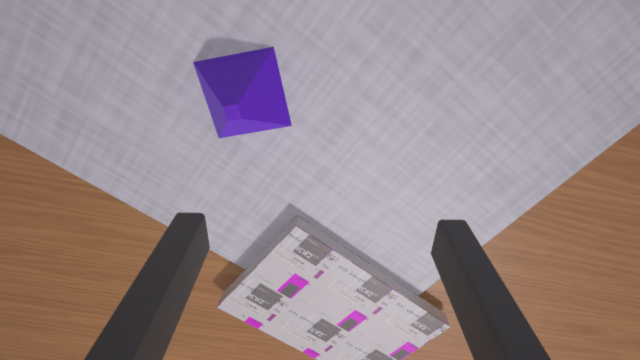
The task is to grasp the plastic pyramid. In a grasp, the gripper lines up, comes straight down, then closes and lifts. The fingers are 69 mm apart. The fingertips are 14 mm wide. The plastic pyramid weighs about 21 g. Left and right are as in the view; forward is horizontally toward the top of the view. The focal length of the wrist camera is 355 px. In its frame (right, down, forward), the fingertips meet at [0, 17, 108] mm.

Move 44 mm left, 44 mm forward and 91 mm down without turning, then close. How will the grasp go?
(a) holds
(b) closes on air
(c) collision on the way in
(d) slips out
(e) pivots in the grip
b
